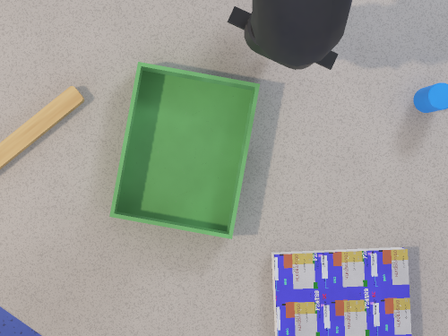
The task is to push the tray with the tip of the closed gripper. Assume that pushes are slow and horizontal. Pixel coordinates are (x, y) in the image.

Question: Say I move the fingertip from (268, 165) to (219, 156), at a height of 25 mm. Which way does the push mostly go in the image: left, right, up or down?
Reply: left

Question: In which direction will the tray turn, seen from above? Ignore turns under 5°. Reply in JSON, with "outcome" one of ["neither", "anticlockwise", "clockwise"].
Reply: {"outcome": "neither"}
